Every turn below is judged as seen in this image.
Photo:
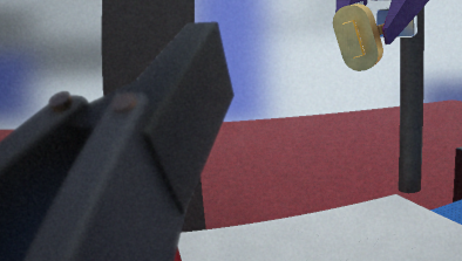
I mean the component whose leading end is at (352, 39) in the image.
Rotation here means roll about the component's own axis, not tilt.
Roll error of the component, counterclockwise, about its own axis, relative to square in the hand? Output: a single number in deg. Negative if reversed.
14

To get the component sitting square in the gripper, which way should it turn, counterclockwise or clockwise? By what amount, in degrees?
Clockwise, 14°
